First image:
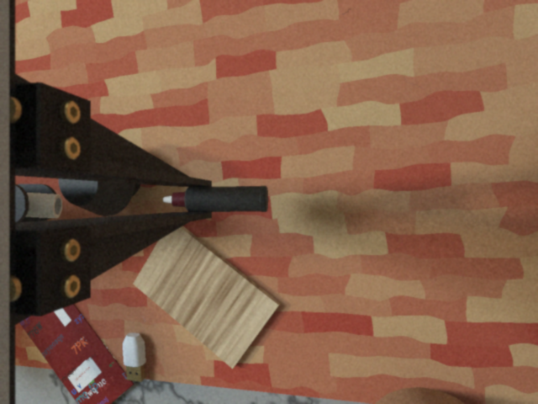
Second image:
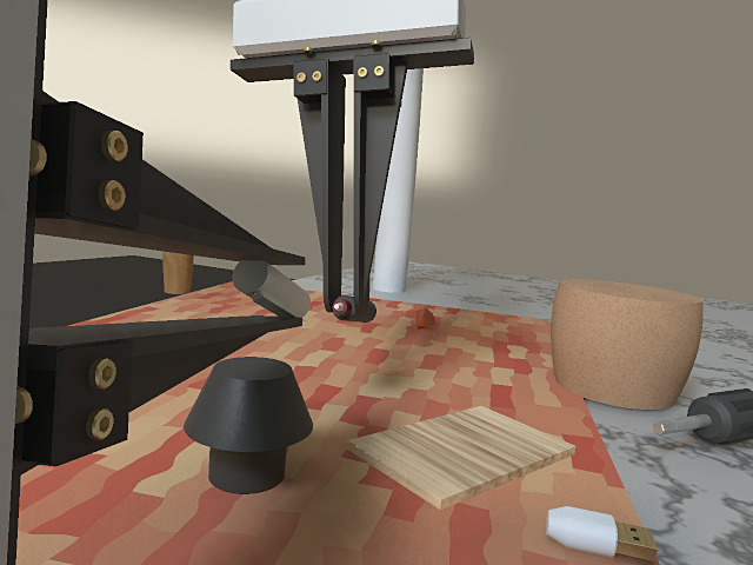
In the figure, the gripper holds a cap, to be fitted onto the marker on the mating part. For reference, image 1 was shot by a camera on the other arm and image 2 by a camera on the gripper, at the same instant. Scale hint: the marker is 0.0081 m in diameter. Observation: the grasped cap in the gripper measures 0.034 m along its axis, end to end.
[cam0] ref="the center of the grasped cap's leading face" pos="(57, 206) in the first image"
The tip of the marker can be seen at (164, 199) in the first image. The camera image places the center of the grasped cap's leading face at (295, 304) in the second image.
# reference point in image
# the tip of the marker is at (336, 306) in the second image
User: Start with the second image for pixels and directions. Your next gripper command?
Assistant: Swing the cap's rear end 13 degrees toward the bottom of the picture and 6 degrees nearer to the camera, pivoting on its leading end. Move the cap 1.6 mm toward the top of the picture and 3.3 mm further from the camera. Then push it straight on.
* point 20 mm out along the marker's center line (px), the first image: (126, 199)
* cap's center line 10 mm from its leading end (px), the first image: (37, 205)
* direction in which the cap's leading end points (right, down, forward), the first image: [0.99, 0.06, 0.13]
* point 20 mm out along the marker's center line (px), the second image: (322, 304)
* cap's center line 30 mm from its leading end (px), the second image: (256, 278)
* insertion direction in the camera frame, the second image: [0.24, 0.10, 0.97]
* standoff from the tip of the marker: 58.3 mm
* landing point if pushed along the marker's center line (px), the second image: (342, 310)
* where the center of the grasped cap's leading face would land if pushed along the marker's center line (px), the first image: (165, 205)
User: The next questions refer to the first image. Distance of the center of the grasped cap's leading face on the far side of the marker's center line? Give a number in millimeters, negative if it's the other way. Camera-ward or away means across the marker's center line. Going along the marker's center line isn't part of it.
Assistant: 2.0
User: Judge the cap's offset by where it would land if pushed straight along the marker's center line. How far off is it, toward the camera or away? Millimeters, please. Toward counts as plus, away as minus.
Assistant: -2.0 mm
